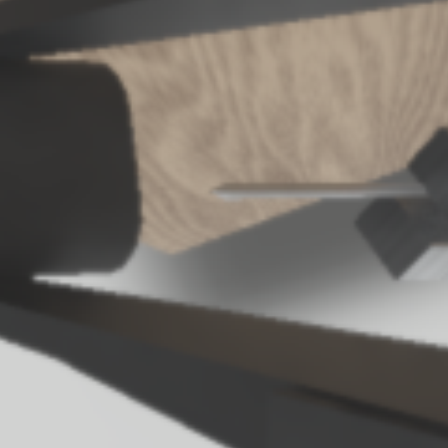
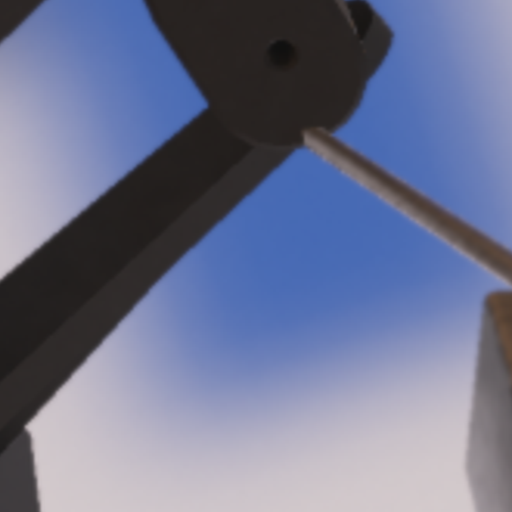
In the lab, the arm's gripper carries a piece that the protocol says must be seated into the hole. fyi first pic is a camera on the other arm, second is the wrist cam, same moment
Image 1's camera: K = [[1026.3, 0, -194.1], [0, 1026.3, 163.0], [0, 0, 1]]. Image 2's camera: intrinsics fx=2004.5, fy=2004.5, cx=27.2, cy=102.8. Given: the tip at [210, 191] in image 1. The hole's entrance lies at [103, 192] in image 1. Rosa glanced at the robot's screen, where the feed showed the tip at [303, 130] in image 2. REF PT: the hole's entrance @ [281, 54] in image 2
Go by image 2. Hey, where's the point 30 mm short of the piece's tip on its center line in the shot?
[467, 239]

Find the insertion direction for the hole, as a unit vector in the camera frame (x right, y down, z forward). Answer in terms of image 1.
[-0.95, 0.00, -0.30]

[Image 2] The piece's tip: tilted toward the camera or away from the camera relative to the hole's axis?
away

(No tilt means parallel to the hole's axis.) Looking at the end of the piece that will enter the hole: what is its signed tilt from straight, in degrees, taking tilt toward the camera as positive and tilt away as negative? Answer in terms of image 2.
-7°

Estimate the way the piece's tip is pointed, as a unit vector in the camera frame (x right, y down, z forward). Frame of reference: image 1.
[-0.82, -0.01, -0.57]

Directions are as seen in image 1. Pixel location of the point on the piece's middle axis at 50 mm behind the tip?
[409, 189]

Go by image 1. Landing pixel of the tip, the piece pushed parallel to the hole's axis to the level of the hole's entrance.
[103, 192]

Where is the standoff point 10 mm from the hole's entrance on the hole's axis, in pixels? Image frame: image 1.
[175, 191]

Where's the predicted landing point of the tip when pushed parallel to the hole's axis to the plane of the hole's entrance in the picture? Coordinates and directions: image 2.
[281, 55]

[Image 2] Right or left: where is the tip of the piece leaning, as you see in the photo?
left

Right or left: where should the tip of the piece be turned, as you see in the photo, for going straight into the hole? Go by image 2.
right

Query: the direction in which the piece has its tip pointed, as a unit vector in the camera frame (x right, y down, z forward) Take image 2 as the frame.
[-0.23, -0.22, 0.95]
